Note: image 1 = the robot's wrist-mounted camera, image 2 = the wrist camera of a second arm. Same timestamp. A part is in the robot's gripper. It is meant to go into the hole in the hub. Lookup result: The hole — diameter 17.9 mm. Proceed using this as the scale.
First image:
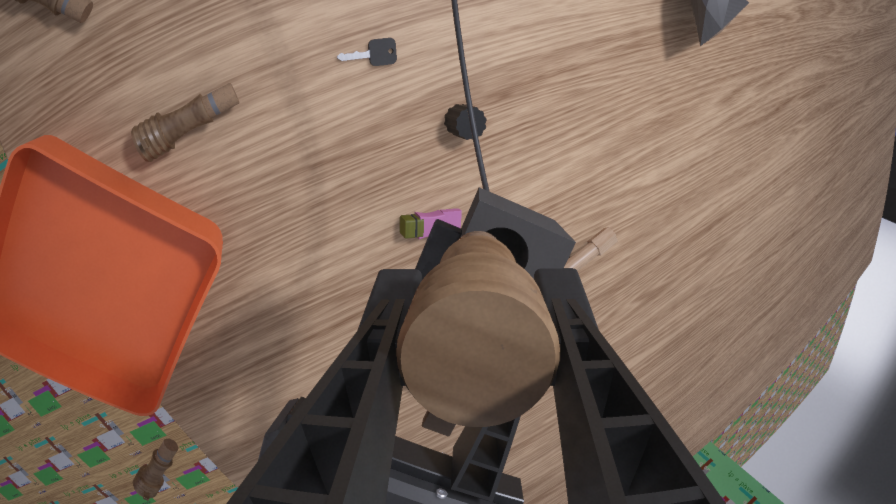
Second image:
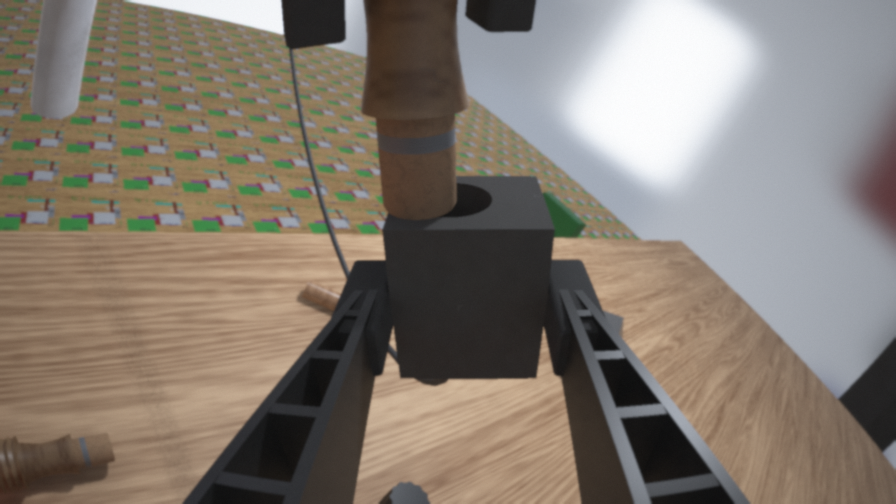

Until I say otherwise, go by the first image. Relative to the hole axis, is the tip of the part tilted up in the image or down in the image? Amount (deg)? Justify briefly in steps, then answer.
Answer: Tip at (477, 254)
50 mm back along its center line: (478, 312)
If it were straight, that would be at (477, 312)
The difference has a component of 0.1 px up in the image
At about 4.4 px/mm, that's 0.1 / 4.4 = 0.0 mm
Its tail end leans asin(0.0 / 50) = 0° that way
Answer: 0°
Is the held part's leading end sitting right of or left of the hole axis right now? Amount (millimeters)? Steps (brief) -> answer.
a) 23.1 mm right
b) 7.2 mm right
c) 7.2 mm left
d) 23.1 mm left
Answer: Tip at (477, 254), hole at (500, 255)
Gap along the axis ≈ 0.2 mm
Pushed straight in, it lands at (477, 254)
Its miss has a component of 22.7 px left
Scale that way ≈ 3.17 px/mm
Offset = 22.7 / 3.17 = 7.2 mm
Answer: c
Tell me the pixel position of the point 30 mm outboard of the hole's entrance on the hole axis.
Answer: (506, 284)
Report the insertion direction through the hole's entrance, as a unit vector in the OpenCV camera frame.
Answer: [0.05, -0.22, 0.97]
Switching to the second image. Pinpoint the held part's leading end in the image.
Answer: (419, 203)
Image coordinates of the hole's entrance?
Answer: (451, 198)
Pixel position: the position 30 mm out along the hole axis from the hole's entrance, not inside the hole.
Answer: (448, 61)
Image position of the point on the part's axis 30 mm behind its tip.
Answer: (413, 63)
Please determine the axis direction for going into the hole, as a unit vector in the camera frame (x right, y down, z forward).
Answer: [0.02, 0.86, 0.51]
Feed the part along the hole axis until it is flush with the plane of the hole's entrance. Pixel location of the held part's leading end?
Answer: (419, 204)
